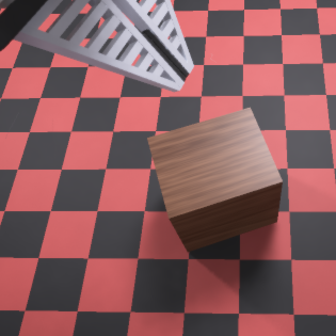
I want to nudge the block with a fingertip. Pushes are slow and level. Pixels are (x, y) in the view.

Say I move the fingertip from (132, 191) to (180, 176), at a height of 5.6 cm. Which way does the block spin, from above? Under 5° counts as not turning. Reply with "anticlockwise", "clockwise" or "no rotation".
no rotation
